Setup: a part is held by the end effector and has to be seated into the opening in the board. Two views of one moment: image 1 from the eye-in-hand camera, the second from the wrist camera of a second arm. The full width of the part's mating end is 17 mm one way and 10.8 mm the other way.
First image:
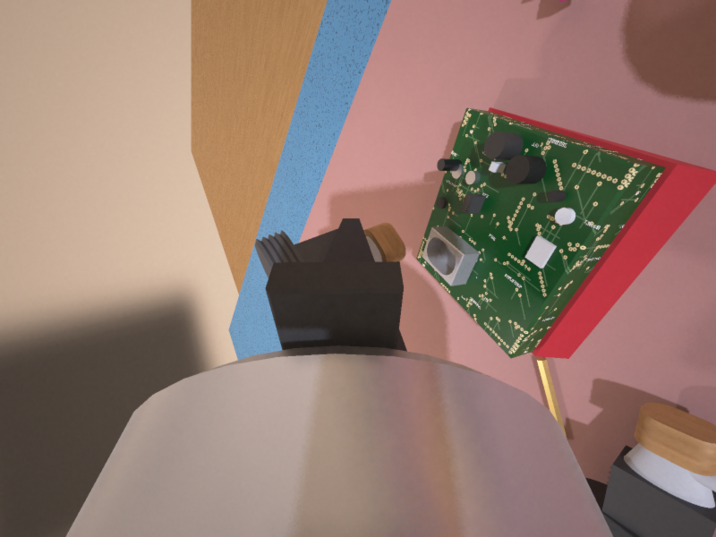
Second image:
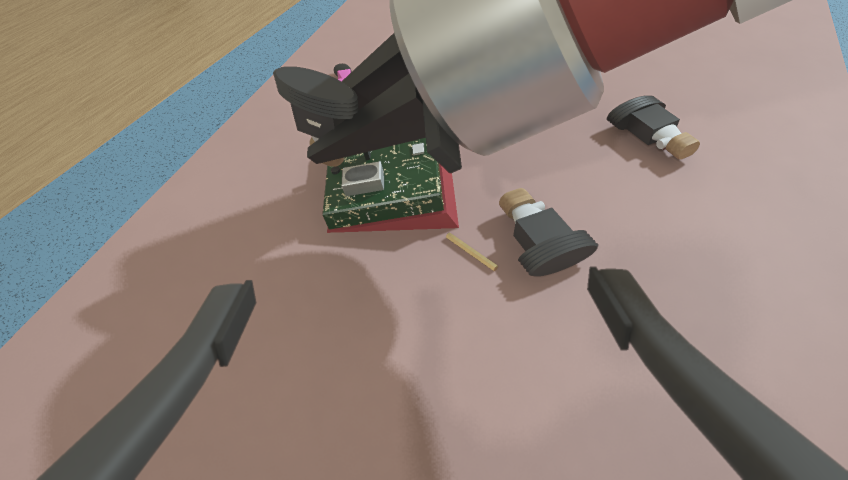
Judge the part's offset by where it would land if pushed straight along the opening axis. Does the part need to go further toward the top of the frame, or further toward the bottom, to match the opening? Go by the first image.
Further toward the bottom

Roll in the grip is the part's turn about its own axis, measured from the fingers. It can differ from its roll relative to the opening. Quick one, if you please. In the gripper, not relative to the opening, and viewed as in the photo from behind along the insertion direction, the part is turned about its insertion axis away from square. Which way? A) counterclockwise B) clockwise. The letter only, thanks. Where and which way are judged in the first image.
B

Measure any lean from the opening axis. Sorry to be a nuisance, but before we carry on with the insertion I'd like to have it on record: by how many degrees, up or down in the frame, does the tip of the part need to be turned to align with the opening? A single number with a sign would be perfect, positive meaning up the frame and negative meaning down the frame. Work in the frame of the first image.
-16°

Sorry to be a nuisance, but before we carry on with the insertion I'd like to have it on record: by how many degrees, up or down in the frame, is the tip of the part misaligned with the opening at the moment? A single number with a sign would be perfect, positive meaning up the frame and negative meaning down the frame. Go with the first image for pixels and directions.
+16°

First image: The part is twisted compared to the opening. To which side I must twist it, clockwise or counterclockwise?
Counterclockwise

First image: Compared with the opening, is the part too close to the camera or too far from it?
Too far
